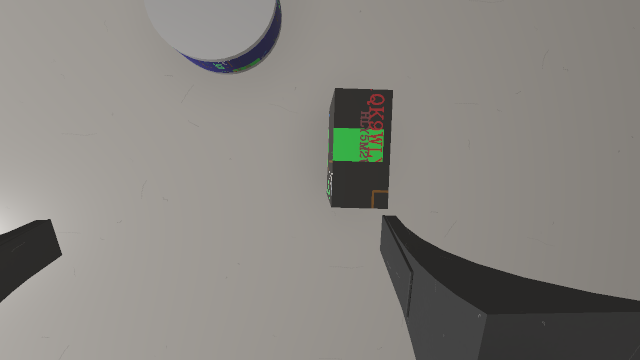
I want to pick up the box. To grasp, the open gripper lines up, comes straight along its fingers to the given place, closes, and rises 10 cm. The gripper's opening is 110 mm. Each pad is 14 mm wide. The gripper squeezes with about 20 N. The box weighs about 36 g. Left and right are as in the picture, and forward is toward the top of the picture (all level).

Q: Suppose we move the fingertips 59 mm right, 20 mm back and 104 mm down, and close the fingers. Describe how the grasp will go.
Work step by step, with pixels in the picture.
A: Open fingertips: (274, 226) and (432, 224)
Their height above the table: 31 mm
Way in: clear.
Between the pads: nothing. They close 11 mm to the side of it.
Answer: The fingers miss it, and close on air.
